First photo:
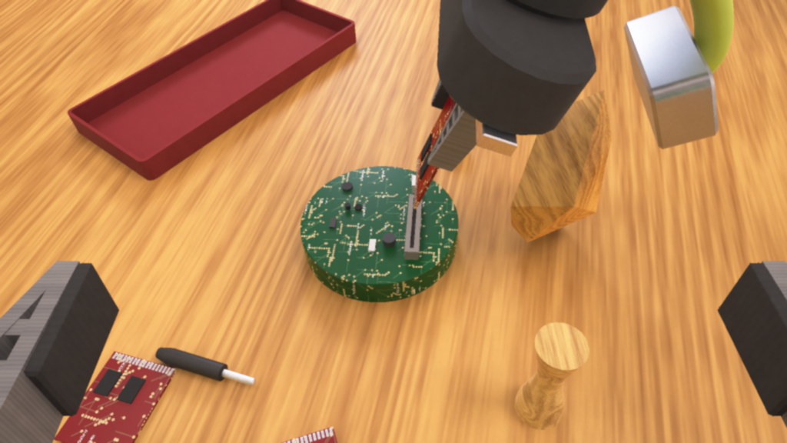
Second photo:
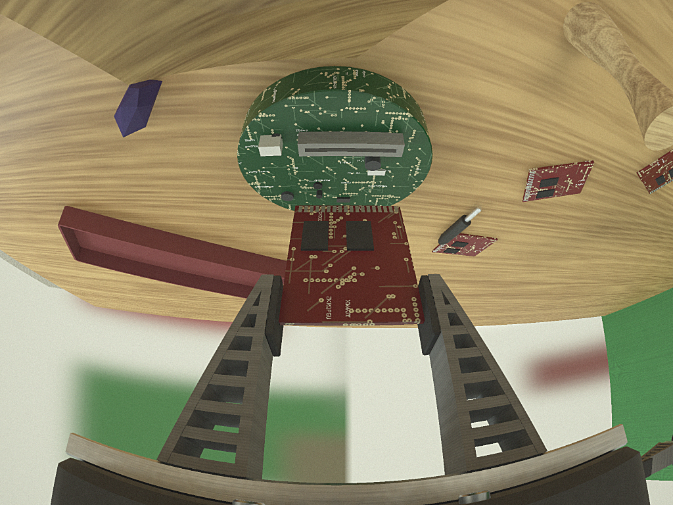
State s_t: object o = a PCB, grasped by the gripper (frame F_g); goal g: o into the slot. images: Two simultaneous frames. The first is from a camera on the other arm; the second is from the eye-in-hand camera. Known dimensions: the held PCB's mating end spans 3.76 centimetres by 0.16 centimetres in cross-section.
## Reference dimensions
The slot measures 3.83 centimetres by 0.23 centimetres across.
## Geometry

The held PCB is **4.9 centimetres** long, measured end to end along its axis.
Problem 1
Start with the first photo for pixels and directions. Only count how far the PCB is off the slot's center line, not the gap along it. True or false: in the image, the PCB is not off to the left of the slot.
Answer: True
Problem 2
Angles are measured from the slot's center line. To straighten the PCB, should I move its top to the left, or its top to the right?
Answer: Top to the left
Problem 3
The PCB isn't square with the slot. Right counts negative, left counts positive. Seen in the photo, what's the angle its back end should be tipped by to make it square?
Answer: 21°
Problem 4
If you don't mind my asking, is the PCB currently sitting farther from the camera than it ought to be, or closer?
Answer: farther
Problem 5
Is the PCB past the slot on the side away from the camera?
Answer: Yes
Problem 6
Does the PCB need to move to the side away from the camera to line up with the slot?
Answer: No
